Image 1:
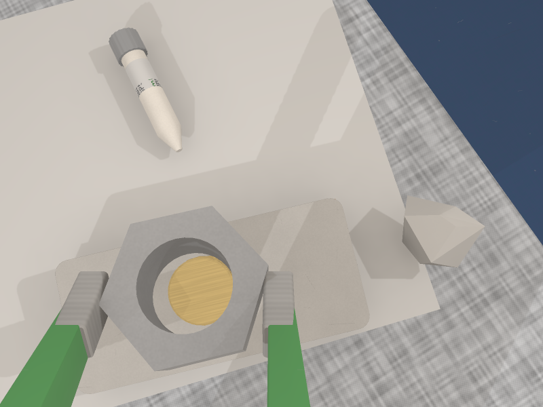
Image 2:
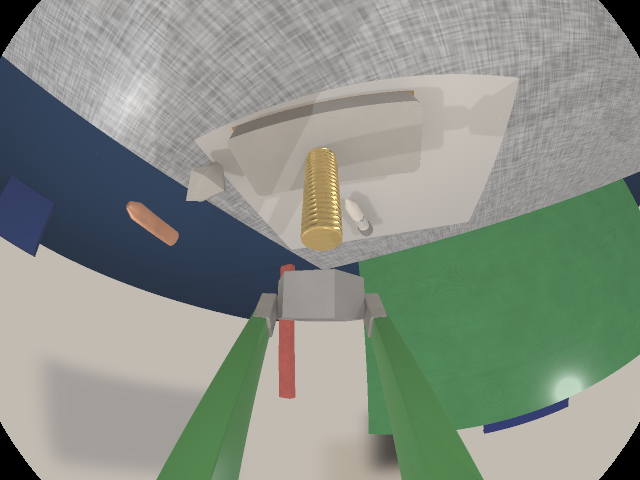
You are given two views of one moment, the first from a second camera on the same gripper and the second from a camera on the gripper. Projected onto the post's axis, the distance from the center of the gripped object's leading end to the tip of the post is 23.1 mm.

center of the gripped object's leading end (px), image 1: [195, 294]
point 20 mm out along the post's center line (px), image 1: [192, 296]
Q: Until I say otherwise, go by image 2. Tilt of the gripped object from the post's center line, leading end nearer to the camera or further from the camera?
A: nearer
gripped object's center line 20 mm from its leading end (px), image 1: [184, 284]
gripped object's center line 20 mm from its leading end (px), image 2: [318, 319]
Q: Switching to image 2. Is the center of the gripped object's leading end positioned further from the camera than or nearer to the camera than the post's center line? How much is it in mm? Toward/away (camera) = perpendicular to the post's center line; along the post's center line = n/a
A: further, 1 mm
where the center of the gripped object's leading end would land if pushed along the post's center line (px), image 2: [319, 241]
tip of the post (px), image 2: [321, 240]
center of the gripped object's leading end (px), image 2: [319, 279]
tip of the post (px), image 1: [201, 291]
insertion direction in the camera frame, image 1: [0.00, 0.09, 1.00]
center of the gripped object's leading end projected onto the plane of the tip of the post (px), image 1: [205, 288]
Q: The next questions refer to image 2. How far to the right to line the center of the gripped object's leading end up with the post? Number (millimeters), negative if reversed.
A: 1
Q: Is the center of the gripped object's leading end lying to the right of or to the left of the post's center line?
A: left
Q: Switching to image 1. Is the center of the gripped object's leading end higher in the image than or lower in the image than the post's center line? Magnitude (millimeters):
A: higher, 1 mm
